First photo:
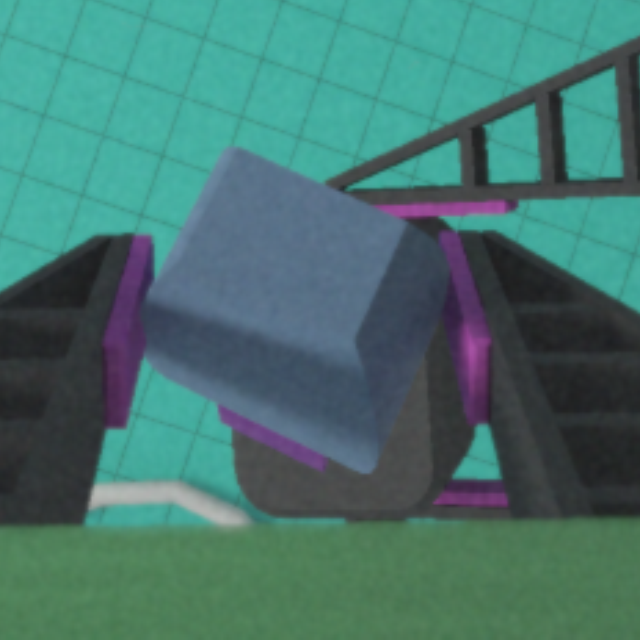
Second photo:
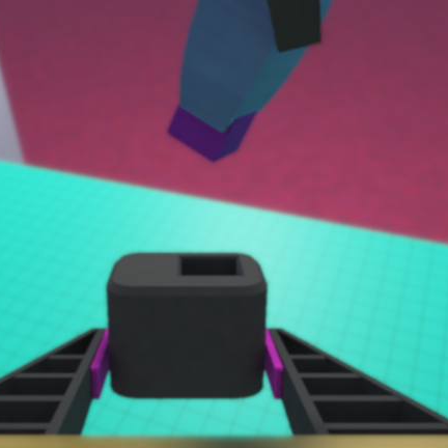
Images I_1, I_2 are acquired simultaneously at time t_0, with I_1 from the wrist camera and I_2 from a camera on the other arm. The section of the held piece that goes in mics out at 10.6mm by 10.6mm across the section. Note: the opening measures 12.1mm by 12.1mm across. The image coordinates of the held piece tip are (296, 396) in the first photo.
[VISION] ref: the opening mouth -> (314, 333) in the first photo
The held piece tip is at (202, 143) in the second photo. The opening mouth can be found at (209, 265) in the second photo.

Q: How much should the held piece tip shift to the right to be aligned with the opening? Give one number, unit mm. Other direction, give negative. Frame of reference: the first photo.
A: -4.8
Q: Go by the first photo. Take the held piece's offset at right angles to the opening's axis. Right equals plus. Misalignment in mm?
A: 4.8 mm
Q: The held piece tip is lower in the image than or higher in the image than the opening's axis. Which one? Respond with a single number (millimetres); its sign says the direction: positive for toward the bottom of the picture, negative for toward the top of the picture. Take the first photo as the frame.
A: +1.6
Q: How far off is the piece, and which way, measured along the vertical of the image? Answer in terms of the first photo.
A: 1.6 mm toward the bottom
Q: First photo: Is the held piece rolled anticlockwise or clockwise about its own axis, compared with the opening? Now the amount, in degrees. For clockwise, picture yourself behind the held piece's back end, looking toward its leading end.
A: clockwise, 26°
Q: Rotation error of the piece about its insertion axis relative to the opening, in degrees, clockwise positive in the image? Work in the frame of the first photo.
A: +26
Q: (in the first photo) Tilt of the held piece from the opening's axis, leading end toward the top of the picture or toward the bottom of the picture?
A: down
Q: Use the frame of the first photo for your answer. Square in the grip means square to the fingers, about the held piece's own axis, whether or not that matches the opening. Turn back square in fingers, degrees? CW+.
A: -26°
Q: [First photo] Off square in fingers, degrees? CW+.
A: +26°
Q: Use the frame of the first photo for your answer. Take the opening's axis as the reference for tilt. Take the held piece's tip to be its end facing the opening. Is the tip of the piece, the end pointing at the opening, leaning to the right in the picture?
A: No
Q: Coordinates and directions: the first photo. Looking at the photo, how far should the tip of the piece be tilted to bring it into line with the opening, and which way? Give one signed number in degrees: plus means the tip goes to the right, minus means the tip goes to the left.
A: 14°
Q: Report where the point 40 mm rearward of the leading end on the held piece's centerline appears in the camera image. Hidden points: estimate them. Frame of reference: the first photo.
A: (294, 271)
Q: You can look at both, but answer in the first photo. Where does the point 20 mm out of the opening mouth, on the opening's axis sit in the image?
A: (264, 366)
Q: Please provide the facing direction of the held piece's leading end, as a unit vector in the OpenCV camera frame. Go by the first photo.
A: [-0.01, 0.46, 0.89]
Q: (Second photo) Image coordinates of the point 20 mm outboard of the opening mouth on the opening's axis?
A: (210, 169)
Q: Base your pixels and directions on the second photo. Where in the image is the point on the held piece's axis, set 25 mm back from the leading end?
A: (263, 13)
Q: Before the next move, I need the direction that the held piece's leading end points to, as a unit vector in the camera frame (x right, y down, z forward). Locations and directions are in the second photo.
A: [-0.39, 0.77, 0.51]
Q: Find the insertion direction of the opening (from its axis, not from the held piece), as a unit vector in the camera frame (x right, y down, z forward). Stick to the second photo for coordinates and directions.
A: [0.00, 0.96, 0.29]
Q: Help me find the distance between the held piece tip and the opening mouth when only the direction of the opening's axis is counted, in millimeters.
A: 25.6 mm
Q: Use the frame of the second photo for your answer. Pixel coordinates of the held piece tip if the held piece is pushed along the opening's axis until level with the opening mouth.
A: (201, 272)
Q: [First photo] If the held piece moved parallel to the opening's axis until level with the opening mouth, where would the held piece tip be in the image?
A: (356, 349)
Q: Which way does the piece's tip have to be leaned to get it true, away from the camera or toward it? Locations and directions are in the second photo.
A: Toward
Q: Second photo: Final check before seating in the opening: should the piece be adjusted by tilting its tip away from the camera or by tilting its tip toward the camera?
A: It should be adjusted by tilting its tip 16° toward the camera.
